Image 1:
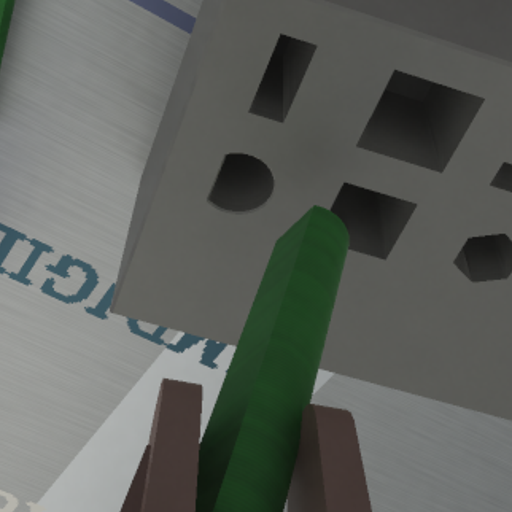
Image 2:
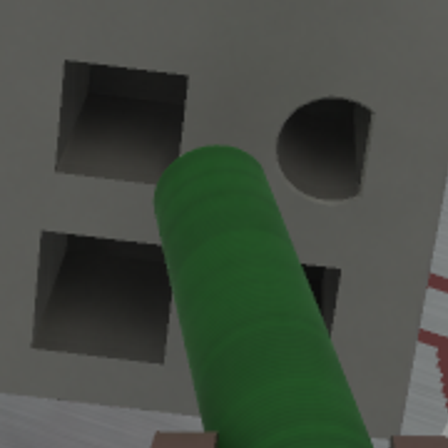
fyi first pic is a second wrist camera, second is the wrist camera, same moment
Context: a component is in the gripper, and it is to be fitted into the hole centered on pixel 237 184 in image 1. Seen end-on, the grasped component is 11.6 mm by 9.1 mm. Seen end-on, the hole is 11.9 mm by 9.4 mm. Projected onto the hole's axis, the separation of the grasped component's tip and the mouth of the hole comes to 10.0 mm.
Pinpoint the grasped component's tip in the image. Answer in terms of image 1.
(311, 236)

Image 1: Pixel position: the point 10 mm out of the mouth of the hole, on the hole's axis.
(234, 224)

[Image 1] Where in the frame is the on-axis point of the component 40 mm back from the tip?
(246, 443)

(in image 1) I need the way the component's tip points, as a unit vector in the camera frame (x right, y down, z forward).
[0.25, -0.42, 0.87]

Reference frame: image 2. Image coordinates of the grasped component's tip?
(212, 197)

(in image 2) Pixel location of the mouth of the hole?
(332, 151)

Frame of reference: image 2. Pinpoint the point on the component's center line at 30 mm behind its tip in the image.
(271, 389)

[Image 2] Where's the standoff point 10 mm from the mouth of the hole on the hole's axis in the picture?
(333, 195)

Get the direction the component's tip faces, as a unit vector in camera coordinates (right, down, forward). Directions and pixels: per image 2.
[-0.21, -0.32, 0.92]

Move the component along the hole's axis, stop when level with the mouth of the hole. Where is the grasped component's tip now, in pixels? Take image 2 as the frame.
(219, 153)

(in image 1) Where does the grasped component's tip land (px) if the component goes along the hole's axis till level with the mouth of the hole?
(309, 195)

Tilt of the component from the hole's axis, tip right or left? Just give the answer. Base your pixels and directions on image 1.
right

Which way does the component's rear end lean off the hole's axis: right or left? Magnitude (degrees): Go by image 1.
left, 12 degrees

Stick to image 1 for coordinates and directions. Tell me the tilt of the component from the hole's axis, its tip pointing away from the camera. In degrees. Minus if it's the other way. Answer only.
5

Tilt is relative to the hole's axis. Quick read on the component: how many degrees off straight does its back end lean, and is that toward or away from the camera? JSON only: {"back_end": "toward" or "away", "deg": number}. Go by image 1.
{"back_end": "toward", "deg": 5}

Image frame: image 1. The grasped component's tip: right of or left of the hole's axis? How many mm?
right, 11.8 mm

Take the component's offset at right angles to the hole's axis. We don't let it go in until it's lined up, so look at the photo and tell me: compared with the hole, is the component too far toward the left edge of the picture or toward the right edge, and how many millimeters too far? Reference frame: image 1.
Toward the right edge, 11.8 mm

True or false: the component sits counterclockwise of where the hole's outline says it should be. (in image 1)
False.

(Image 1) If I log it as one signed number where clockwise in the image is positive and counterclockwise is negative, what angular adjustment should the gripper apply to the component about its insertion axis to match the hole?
-17°

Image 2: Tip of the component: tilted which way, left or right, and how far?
13° to the left

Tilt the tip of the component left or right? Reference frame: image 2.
Right
